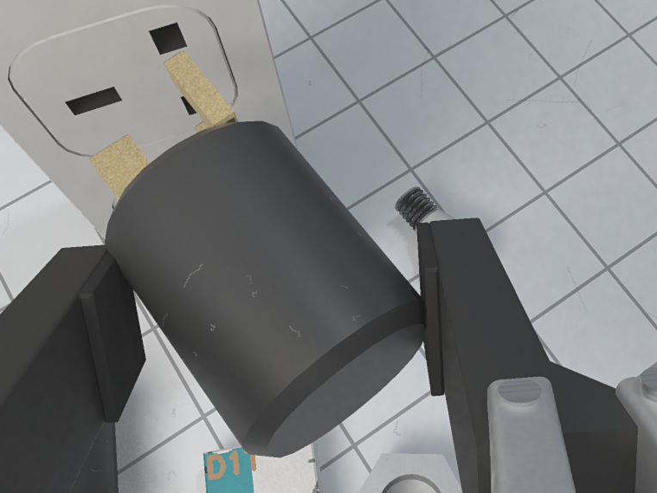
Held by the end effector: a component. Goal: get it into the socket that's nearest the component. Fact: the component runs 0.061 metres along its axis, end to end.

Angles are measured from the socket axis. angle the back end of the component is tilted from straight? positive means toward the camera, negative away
+3°

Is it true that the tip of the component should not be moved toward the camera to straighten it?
No

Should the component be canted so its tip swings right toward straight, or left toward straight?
Right

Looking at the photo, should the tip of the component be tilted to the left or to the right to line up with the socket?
To the right.

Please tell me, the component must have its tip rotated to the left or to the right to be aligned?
To the right.

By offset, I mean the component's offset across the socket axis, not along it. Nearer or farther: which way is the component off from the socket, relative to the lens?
Nearer

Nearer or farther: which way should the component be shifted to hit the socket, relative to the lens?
Farther
